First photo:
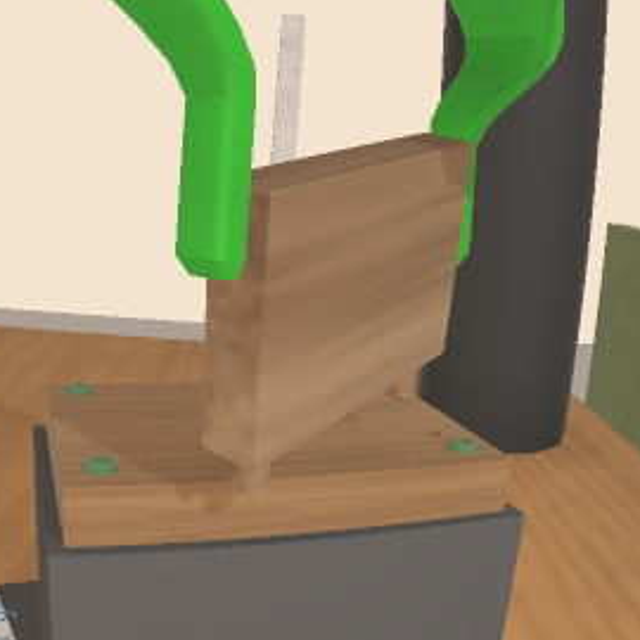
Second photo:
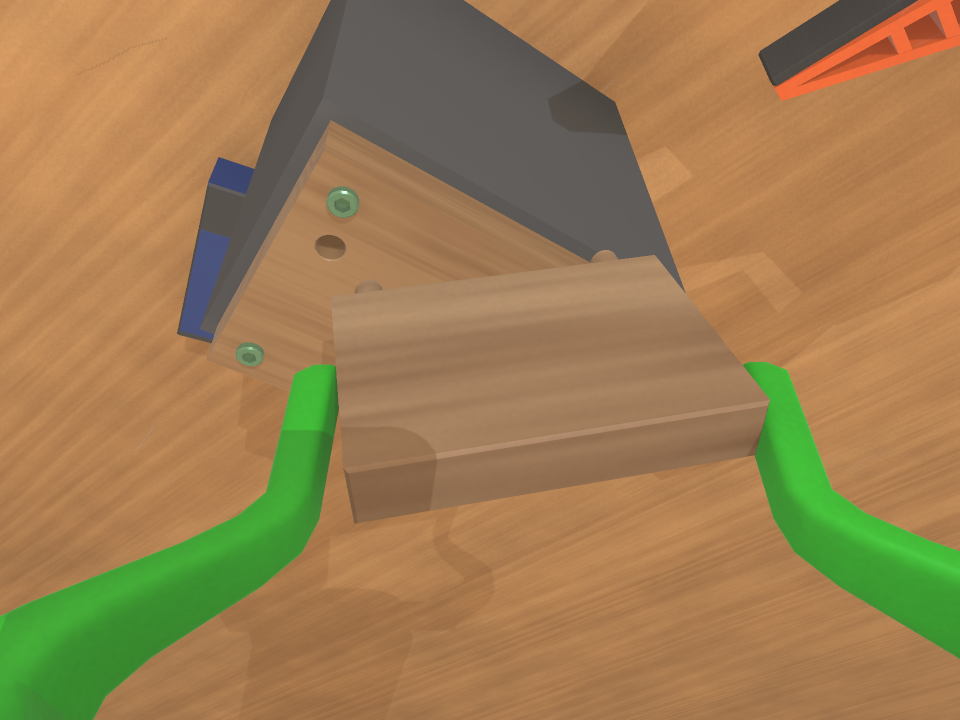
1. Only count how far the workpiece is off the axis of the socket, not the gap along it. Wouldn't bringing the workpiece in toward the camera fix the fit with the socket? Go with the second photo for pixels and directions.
No

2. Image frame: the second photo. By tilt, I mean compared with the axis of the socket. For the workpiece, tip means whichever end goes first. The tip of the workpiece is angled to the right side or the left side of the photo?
It is angled to the left side.

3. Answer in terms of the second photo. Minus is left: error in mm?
8 mm

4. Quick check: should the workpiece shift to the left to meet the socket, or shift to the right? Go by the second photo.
It should shift to the left.

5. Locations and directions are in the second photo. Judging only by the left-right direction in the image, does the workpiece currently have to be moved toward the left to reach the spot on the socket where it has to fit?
Yes

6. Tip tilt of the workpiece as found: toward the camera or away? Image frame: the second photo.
As found, the tip is tilted 8° away from the camera.

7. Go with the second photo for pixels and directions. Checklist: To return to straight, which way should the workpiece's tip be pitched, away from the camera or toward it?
The tip should be pitched 8° toward the camera.

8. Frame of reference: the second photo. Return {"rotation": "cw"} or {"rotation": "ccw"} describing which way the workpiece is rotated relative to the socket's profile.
{"rotation": "ccw"}
